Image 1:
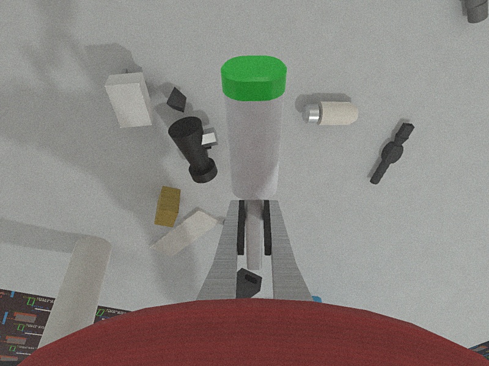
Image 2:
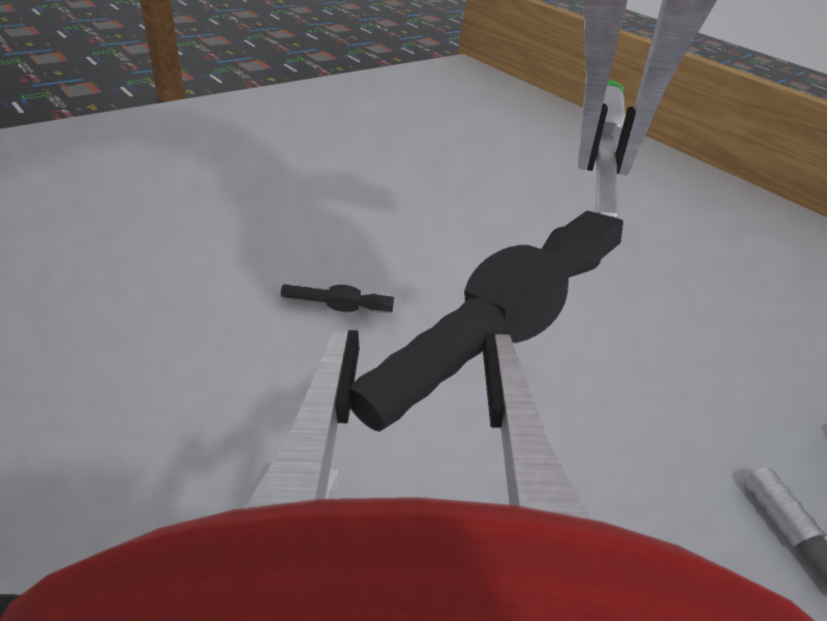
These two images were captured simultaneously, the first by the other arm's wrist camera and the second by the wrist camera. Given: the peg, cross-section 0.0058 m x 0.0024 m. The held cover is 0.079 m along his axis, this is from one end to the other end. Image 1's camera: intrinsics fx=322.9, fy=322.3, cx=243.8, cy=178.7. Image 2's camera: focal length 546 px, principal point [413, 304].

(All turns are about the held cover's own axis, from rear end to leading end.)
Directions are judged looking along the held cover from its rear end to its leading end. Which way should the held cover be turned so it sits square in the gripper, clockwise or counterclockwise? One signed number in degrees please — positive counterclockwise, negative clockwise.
-9
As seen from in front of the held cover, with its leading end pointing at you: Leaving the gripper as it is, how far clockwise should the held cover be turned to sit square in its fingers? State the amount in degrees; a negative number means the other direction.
-9
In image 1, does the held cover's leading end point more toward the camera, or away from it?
Toward
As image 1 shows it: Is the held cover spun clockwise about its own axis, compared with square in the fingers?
Yes
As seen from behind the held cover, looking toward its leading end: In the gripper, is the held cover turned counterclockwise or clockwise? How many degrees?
9° counterclockwise
